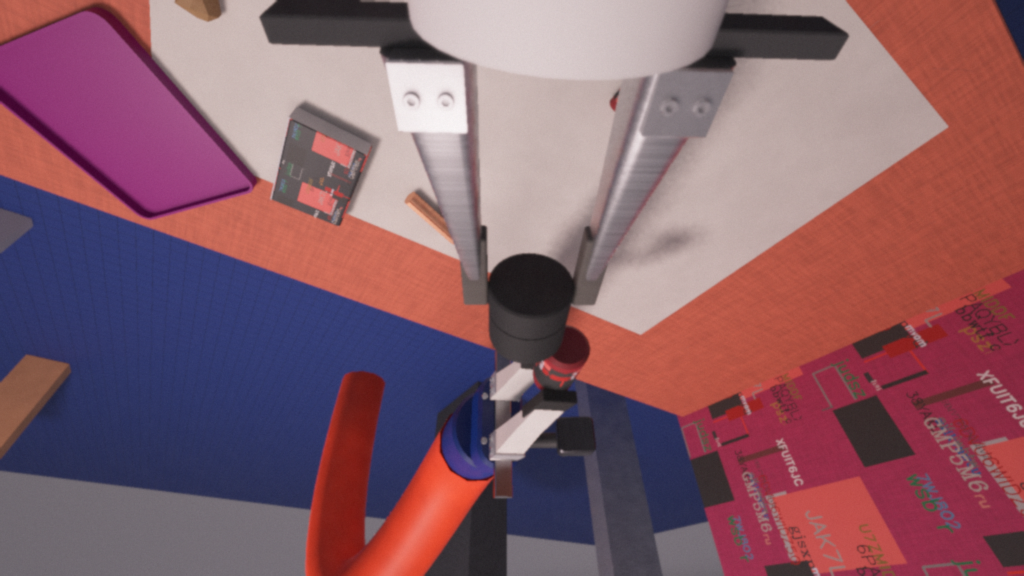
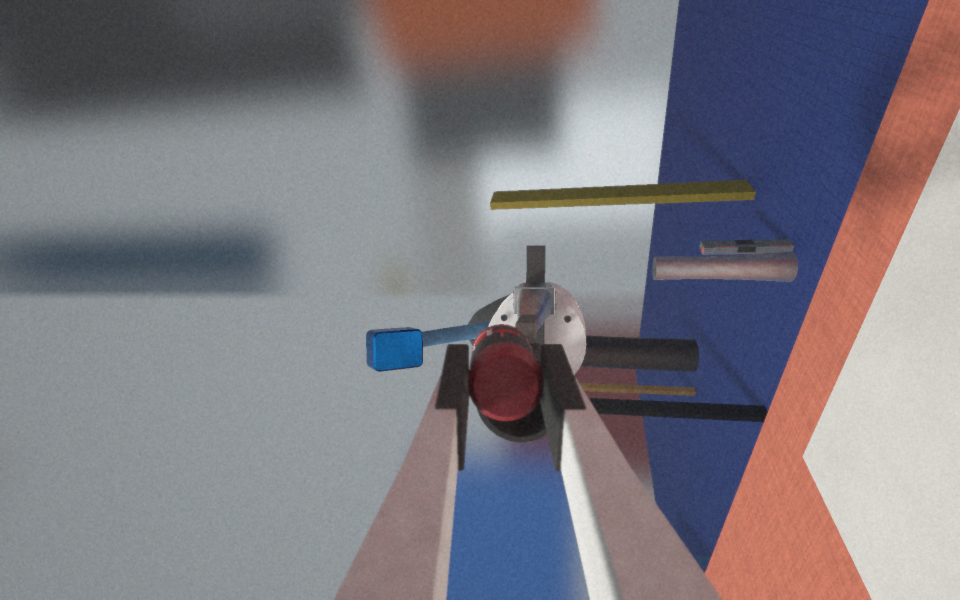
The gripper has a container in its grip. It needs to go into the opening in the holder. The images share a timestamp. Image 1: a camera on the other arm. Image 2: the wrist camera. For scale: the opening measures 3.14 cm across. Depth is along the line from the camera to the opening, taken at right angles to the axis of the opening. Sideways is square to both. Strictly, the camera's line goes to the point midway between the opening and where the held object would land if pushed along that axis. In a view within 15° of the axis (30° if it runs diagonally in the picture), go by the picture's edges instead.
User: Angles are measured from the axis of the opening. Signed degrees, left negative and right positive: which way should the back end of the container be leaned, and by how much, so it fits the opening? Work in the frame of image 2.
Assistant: -9°

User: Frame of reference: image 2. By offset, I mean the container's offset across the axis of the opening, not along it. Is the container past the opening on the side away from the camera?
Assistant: No
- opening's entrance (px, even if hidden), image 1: (525, 330)
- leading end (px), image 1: (567, 345)
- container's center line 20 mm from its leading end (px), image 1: (559, 360)
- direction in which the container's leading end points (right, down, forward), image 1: [0.07, -0.51, -0.86]
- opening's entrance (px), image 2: (518, 399)
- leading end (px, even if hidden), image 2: (501, 351)
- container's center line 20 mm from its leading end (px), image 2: (503, 364)
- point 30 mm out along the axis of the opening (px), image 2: (511, 425)
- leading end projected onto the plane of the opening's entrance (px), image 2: (501, 351)
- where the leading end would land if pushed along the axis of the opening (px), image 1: (567, 343)

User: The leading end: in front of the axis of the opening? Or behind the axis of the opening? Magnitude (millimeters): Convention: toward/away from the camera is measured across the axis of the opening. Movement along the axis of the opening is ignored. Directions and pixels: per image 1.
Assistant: in front, 2 mm

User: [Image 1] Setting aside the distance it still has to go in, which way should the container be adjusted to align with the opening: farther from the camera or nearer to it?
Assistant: Farther

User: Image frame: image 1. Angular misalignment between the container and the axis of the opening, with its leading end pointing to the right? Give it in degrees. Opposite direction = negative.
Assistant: +4

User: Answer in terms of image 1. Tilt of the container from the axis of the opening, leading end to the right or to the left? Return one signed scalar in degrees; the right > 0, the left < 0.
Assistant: +4

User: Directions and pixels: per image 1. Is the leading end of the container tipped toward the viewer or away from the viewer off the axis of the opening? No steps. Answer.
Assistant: toward
